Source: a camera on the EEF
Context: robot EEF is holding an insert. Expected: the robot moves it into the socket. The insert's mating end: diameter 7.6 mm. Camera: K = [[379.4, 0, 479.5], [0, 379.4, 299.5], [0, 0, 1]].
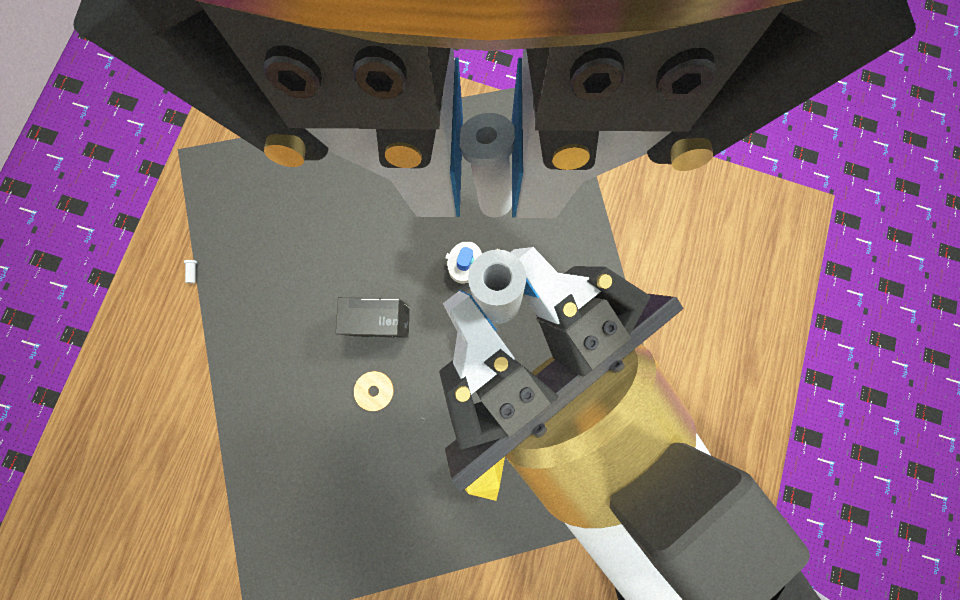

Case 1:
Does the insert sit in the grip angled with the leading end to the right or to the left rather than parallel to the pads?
Right
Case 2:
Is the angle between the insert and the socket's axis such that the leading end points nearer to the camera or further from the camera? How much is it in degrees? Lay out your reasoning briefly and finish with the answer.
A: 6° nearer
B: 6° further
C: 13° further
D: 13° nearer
If it were straight, the insert would be seen about 28° from end-on
It's seen about 34° from end-on
Its rear end leans 34 - 28 = 6° further from the camera, so its leading end points nearer to the camera
Answer: A
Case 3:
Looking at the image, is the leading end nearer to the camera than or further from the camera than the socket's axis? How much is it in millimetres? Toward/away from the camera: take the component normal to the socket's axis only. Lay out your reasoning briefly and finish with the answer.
Leading end at [495, 202], socket at [497, 276]
Gap along the axis ≈ 26.7 mm
Pushed straight in, it lands at [496, 246]
Its miss has a component of 30.8 px further from the camera
Scale that way ≈ 3.22 px/mm
Offset = 30.8 / 3.22 = 9.6 mm
Answer: Further, 9.6 mm
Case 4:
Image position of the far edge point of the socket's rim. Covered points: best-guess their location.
[496, 263]
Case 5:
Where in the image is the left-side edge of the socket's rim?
[483, 277]
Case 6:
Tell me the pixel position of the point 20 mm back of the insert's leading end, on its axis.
[486, 139]
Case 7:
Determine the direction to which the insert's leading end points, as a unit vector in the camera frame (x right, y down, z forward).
[0.12, 0.33, 0.94]
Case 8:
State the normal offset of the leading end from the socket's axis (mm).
9.6 mm
